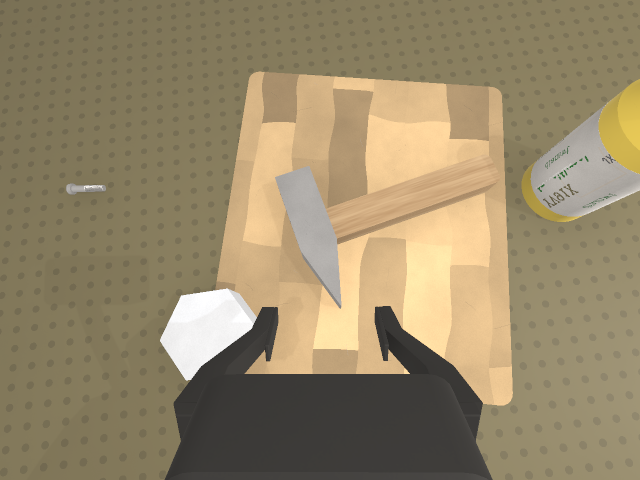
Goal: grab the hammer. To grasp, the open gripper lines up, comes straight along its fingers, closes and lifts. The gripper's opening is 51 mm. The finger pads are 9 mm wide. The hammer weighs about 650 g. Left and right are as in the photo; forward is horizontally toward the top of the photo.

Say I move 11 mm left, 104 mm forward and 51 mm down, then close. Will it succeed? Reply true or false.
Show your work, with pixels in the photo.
Open fingertips: [276, 173] and [345, 172]
Their height above the table: 52 mm
Way in: clear.
Between the pads: nothing. They close 24 mm short of it.
Answer: false

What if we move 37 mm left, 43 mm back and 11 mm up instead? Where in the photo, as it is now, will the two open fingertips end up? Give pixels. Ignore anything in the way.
[194, 406] and [302, 406]

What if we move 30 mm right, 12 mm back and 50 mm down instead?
[333, 336] and [411, 336]

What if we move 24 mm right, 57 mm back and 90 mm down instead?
[324, 398] and [394, 398]

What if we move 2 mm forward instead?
[278, 311] and [374, 310]
